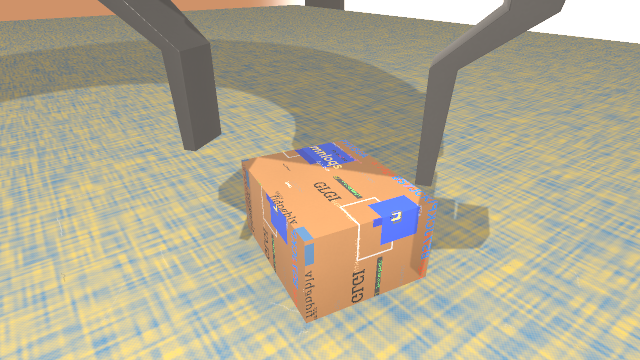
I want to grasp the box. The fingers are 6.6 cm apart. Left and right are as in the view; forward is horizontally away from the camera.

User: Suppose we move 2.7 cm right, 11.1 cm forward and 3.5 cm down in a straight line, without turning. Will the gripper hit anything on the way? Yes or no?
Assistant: No
